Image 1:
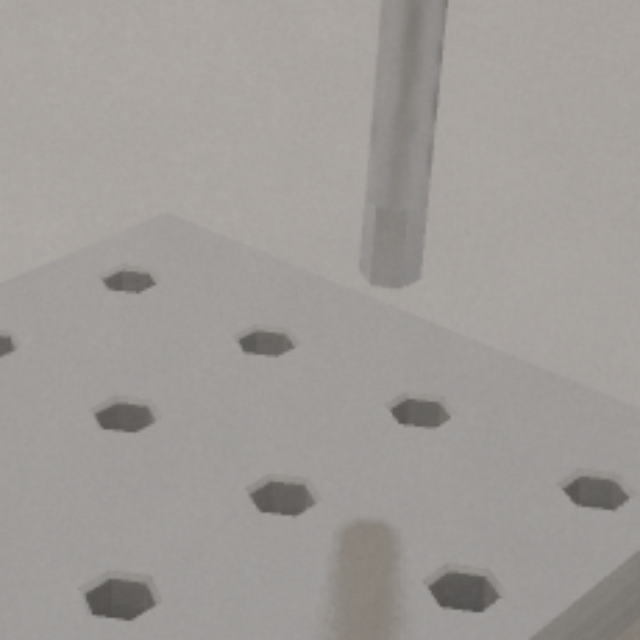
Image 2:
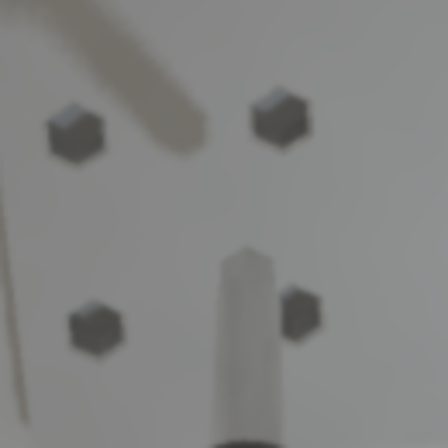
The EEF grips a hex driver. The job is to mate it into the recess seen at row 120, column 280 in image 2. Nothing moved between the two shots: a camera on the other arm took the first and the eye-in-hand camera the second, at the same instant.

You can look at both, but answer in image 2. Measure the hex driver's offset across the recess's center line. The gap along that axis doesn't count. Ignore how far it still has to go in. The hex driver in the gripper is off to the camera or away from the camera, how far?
Away from the camera, 10.1 mm.
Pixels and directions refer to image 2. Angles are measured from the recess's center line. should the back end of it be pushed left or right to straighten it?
right
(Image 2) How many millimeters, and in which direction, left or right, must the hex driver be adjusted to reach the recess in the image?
6.1 mm, right
